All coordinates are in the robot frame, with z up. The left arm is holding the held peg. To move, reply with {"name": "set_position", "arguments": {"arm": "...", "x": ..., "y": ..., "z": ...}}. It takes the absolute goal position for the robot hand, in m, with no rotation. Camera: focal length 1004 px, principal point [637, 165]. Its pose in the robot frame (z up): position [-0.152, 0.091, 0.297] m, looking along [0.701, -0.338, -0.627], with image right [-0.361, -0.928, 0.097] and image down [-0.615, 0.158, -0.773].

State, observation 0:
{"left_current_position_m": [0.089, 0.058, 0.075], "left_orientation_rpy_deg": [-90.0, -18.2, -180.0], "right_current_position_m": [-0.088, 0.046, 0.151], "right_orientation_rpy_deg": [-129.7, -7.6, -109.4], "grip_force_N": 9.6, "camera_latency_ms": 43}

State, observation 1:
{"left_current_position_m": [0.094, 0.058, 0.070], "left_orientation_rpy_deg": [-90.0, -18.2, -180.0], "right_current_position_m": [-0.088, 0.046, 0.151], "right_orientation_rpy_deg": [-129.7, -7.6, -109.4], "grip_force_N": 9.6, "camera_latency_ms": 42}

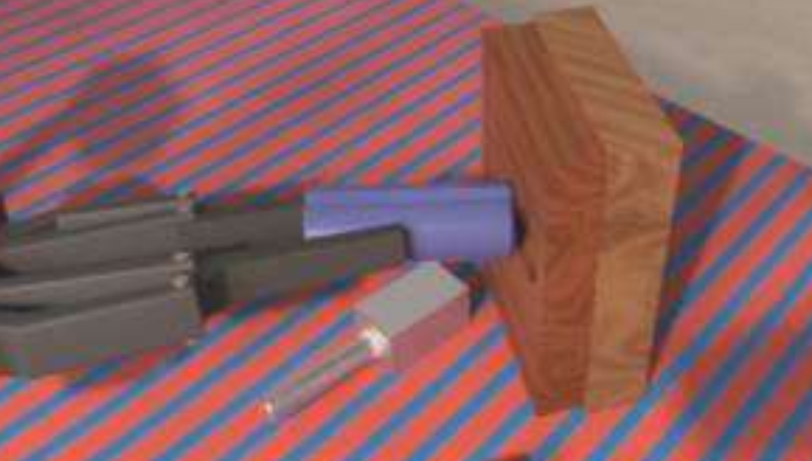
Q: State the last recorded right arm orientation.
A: [-129.7, -7.6, -109.4]
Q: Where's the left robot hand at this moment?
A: [0.094, 0.058, 0.070]
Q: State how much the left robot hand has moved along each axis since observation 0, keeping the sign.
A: [0.005, 0.000, -0.005]
